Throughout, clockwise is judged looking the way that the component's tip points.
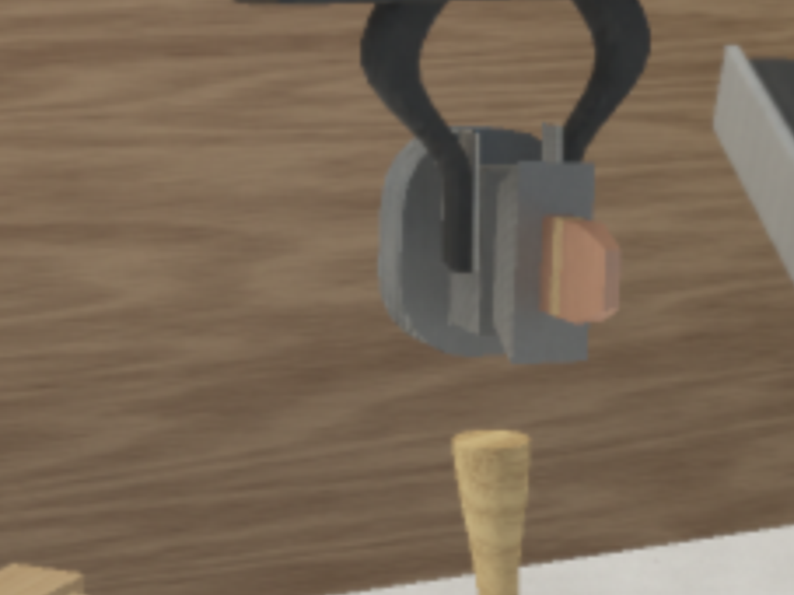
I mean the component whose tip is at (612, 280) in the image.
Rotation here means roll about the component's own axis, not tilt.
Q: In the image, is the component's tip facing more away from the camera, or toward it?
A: toward
